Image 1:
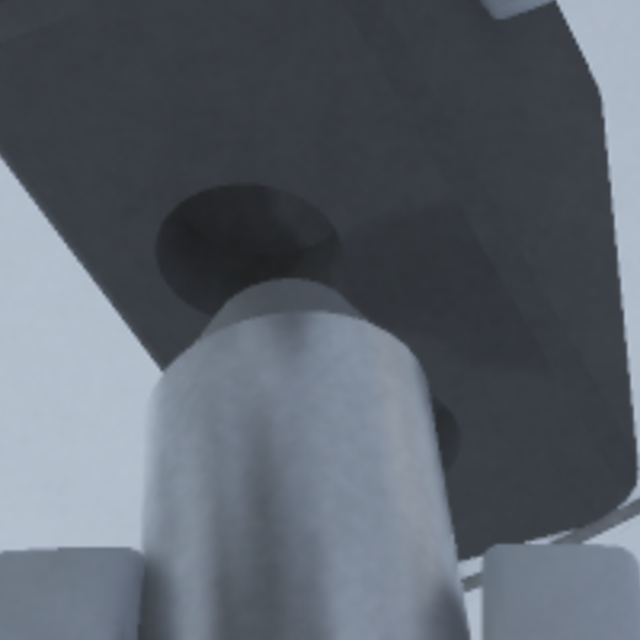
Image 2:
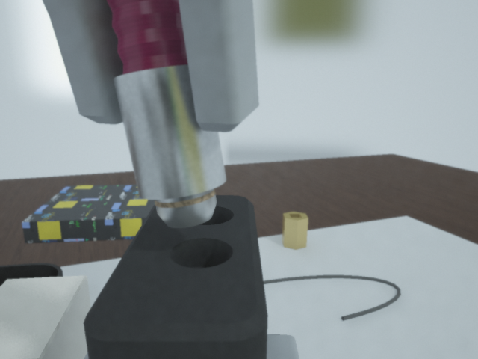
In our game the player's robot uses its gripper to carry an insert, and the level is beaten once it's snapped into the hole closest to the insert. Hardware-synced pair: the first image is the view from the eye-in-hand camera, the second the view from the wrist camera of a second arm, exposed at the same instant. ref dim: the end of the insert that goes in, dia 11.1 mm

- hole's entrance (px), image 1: [250, 256]
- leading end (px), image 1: [283, 332]
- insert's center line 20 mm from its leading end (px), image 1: [304, 632]
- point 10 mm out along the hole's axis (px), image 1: [226, 378]
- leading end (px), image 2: [189, 219]
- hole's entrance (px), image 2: [201, 251]
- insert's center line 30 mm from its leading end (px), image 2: [157, 50]
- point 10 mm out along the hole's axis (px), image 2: [199, 201]
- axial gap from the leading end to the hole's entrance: 5.8 mm
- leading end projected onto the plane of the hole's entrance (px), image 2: [190, 247]
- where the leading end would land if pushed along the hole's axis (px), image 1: [294, 264]
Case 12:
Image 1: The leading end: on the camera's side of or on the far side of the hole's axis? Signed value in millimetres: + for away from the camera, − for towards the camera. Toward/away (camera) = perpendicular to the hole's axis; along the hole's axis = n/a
+0.2
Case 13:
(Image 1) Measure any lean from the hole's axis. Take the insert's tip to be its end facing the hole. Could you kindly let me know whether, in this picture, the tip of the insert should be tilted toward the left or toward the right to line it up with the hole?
The tip should be tilted toward the right.
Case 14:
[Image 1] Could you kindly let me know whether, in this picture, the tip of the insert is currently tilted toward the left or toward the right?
The tip is tilted toward the left.
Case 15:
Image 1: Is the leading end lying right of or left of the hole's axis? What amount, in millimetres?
right, 2.8 mm
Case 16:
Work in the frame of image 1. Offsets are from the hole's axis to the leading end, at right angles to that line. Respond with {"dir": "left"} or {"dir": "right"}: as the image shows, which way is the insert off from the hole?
{"dir": "right"}
